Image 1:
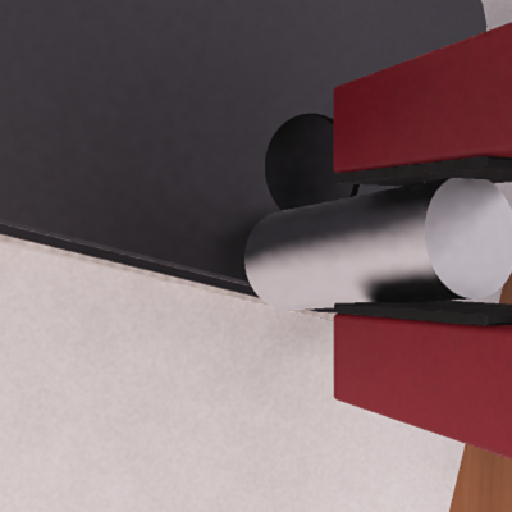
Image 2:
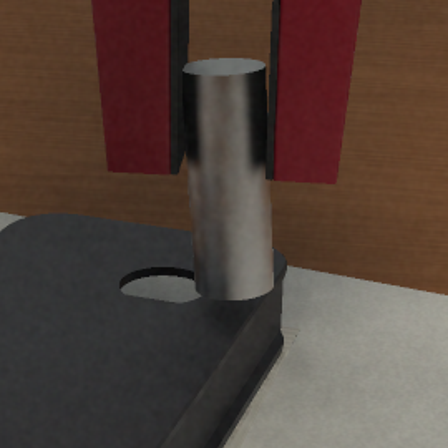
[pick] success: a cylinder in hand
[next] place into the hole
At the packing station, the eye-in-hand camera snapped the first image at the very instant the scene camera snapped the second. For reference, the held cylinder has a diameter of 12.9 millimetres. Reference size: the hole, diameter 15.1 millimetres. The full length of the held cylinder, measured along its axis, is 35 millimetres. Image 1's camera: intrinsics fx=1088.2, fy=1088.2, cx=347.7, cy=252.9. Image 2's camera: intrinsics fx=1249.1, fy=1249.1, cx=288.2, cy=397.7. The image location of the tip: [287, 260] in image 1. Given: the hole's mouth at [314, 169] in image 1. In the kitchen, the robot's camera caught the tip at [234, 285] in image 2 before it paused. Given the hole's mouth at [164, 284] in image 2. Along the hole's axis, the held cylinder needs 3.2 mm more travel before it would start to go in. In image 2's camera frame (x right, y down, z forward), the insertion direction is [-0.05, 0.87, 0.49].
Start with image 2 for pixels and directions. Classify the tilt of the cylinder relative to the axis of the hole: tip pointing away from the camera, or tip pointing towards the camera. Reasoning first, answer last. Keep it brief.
If it were straight, the cylinder would be seen about 66° from end-on
It's seen about 69° from end-on
Its back end leans 69 - 66 = 3° away from the camera, so its tip points towards the camera
=> Towards

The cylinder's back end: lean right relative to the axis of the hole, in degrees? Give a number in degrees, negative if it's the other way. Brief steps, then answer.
Tip at [234, 285]
30 mm back along its center line: [224, 101]
If it were straight, that would be at [239, 104]
The difference has a component of 14.1 px left
At about 6.61 px/mm, that's 14.1 / 6.61 = 2.1 mm
Its back end leans asin(2.1 / 30) = 4° that way, so its tip points right
=> -4

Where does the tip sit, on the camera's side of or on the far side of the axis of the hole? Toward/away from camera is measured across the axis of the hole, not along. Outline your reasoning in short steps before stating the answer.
Image 2: tip at [234, 285], hole at [164, 284]
Image 1: tip at [287, 260], hole at [314, 169]
Let g be the gap along the axis, d the offset away from image 2's camera, and s the offset to the right in image 2
s ≈ 11.6 mm
In image 2 it looks -0.1 mm out along the axis: 0.91 g + 0.41 d - 0.01 s = -0.1
In image 1 it looks -4.9 mm out along the axis: 0.52 g + 0.85 d - 0.05 s = -4.9
Solving: g = 3.2 mm, d = -7.0 mm
=> Camera's side
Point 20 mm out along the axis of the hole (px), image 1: [400, 158]
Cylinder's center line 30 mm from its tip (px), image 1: [439, 240]
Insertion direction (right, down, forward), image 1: [-0.54, 0.00, 0.84]
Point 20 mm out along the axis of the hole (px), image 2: [163, 170]
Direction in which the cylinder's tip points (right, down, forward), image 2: [0.03, 0.90, 0.44]
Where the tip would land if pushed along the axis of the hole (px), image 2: [233, 303]
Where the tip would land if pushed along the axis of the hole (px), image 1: [275, 260]

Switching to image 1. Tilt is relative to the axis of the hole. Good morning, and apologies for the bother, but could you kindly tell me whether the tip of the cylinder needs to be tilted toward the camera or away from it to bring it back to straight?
Away

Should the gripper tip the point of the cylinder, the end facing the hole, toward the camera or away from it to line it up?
Away from it

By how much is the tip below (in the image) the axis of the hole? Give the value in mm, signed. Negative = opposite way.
+11.7
